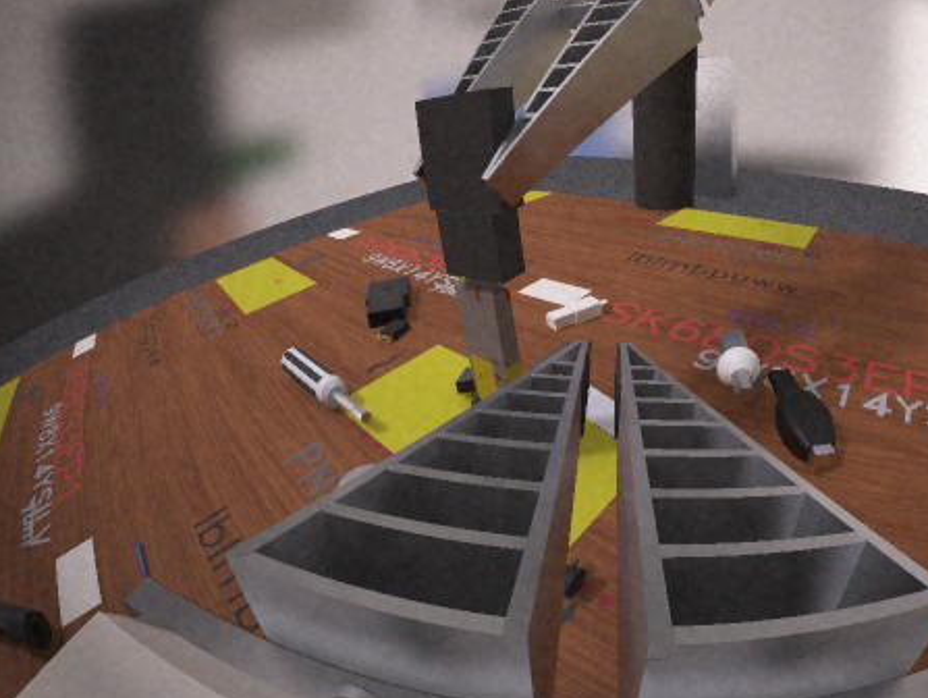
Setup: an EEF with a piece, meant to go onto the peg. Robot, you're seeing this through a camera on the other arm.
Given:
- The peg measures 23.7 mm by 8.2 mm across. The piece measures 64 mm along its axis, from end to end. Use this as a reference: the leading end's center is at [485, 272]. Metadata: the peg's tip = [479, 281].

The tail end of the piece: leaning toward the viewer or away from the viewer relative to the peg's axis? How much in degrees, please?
away, 1 deg
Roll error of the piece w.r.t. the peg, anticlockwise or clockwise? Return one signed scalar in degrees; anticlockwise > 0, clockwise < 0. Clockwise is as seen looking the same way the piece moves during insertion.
8
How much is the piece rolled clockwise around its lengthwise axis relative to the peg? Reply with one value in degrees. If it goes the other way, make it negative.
-8
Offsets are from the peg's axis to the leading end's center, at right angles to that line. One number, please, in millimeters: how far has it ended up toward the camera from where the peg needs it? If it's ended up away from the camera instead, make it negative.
+4 mm
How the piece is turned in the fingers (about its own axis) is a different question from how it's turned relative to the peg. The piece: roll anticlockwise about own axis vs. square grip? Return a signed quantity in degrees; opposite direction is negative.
8
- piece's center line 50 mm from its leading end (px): [465, 134]
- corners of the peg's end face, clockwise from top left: [459, 278], [468, 274], [501, 285], [492, 289]
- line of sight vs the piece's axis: 70 deg
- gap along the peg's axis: 5 mm
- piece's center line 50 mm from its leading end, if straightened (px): [467, 134]
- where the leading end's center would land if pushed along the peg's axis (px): [486, 284]
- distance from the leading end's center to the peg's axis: 5 mm
